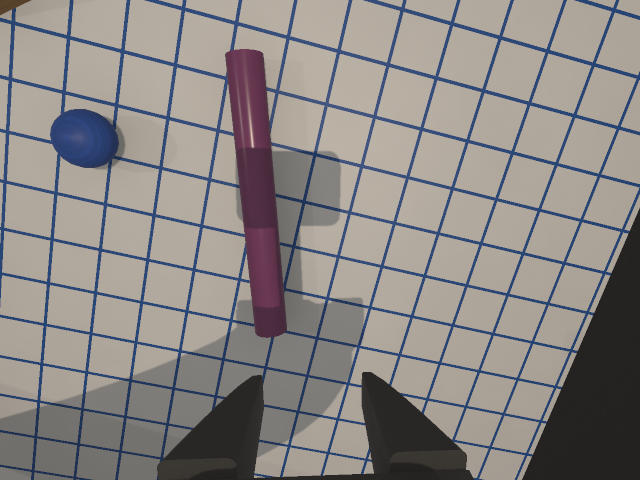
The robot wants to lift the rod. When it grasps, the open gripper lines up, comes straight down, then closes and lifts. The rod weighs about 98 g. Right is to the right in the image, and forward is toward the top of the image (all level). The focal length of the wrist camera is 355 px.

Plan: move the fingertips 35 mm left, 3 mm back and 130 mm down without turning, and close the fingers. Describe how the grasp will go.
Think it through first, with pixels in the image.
Open fingertips: [239, 291] and [293, 289]
Their height above the table: 13 mm
Way in: clear.
The fingers overlap it by 13 mm from their tips.
Width at the pads: 25 mm
Once gripped, the pads press on it about 5° from head-on.
Weight: about 98 g
Center of mass: [259, 204], 69 mm horizontally from the middle of where it's gripped
The pads can hold that.
Answer: It's held firmly, and lifts cleanly.

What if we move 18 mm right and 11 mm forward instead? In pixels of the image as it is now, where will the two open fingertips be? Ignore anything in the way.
[303, 367] and [402, 364]

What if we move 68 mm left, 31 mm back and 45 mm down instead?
[155, 391] and [230, 389]

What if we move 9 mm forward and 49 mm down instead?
[273, 322] and [349, 320]

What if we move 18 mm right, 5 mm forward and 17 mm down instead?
[305, 358] and [394, 355]

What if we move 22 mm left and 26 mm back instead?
[215, 443] and [310, 440]

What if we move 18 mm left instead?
[222, 392] and [321, 389]

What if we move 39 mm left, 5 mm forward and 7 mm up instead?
[166, 394] and [271, 391]

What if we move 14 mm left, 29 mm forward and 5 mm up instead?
[225, 336] and [331, 333]
